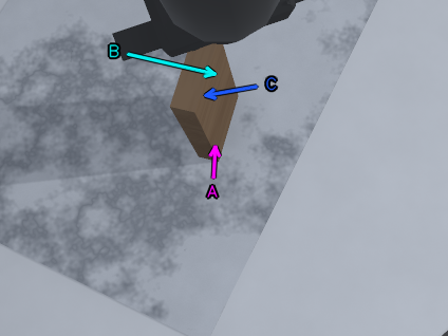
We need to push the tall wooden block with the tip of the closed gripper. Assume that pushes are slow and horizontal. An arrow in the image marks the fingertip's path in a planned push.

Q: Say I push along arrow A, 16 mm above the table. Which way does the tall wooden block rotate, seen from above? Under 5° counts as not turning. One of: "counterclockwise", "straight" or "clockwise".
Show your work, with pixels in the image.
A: The push goes from [213, 177] to [215, 147].
In the image, it goes mostly up.
The center of mass is at [208, 100]. Projected to the push's height, it's at [216, 119].
The push's line passes through the center of mass.
Pushing up, through the center of mass, slides it with almost no turn.
Answer: straight
